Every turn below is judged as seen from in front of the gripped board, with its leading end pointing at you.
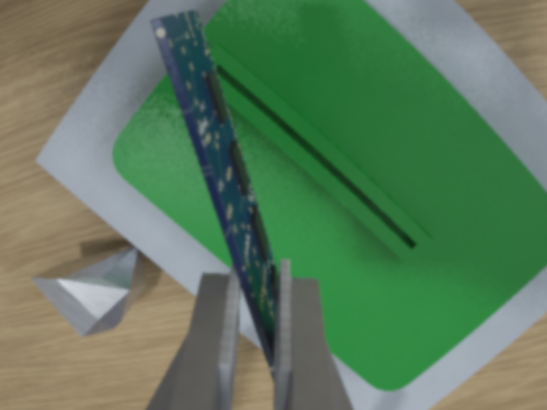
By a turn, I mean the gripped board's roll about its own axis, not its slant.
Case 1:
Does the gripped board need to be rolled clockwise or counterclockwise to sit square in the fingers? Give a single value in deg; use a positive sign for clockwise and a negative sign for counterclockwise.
-18.2
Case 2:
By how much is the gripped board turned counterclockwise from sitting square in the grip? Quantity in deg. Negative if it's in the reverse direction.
-18.2
